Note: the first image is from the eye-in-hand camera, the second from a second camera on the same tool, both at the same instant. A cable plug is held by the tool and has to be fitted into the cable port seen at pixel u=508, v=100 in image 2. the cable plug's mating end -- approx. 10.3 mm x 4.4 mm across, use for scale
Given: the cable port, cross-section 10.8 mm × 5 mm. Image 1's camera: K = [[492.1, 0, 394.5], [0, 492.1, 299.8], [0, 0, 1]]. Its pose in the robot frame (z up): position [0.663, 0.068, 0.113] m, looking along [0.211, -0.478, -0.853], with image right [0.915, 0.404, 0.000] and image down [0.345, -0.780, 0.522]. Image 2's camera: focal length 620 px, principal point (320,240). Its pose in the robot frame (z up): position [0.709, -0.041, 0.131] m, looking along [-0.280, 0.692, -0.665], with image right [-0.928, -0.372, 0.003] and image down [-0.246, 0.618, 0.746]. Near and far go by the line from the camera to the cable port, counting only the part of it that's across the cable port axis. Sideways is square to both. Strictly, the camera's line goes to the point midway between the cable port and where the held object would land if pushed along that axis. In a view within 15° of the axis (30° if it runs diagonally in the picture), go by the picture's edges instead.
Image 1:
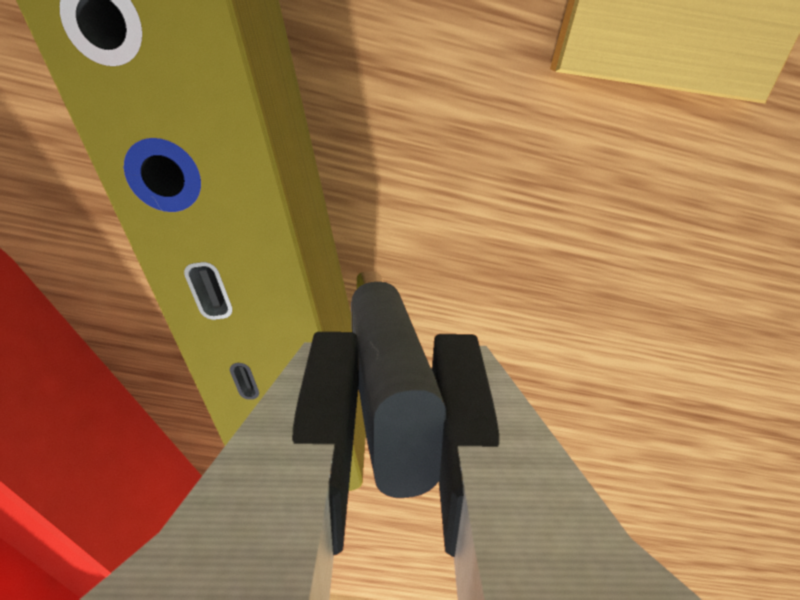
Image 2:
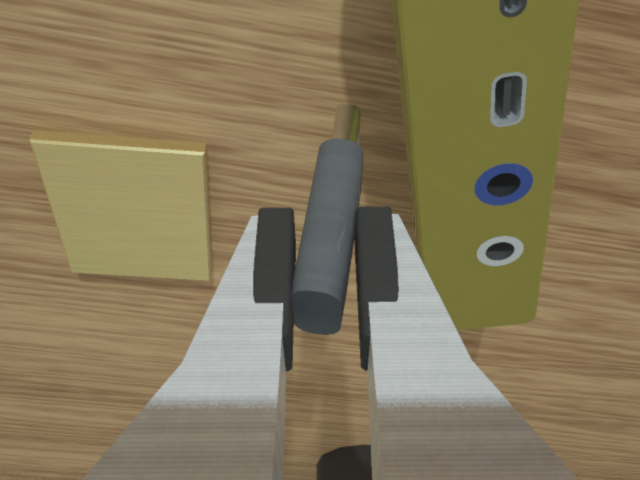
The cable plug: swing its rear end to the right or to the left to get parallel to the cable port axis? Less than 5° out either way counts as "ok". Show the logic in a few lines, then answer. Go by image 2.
Tip at (348,123)
30 mm back along its center line: (325,257)
If it were straight, that would be at (354,243)
The difference has a component of 34.0 px to the left
At about 6.21 px/mm, that's 34.0 / 6.21 = 5.5 mm
Its rear end leans asin(5.5 / 30) = 11° that way, so its tip points to the right
Final answer: right
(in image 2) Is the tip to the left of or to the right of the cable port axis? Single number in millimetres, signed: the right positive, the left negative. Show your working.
Tip at (348,123), cable port at (508,100)
Gap along the axis ≈ 4.2 mm
Pushed straight in, it lands at (347,110)
Its miss has a component of 159.4 px to the left
Scale that way ≈ 5.36 px/mm
Offset = 159.4 / 5.36 = 29.7 mm
Final answer: -29.7
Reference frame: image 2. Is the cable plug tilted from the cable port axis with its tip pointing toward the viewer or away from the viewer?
toward
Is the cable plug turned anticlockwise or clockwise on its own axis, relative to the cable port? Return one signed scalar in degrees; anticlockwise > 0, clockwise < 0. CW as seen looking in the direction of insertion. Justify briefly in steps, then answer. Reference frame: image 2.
Across its tip, its midline runs from (336,122) to (360,124)
Matched to the cable port, that would run from (336,124) to (360,123)
So it's rolled about 10° clockwise
Final answer: -10
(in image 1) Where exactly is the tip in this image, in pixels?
(369,297)
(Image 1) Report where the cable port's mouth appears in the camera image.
(208,291)
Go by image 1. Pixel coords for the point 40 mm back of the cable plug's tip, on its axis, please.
(409,445)
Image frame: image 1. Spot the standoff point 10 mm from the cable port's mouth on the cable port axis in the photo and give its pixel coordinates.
(190,321)
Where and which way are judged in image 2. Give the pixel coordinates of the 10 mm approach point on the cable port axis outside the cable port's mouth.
(519,133)
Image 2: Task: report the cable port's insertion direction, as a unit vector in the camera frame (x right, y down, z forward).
[0.00, -0.75, 0.67]
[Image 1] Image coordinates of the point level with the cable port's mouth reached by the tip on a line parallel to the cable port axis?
(370,286)
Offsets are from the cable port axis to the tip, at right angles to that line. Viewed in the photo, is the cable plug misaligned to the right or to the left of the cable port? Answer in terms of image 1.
Right
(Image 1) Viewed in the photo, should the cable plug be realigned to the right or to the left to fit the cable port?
Left
